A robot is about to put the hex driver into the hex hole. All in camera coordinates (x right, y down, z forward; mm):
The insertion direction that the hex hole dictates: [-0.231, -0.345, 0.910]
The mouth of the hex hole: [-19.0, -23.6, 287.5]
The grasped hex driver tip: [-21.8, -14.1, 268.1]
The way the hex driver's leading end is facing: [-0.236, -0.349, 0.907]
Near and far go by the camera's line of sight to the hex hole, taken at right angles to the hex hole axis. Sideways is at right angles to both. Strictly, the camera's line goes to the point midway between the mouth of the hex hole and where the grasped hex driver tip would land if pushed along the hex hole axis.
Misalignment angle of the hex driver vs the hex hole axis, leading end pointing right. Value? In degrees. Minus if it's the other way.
0
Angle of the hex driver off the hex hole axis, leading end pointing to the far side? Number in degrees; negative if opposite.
0
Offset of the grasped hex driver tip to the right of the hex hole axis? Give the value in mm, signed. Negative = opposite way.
-7.8
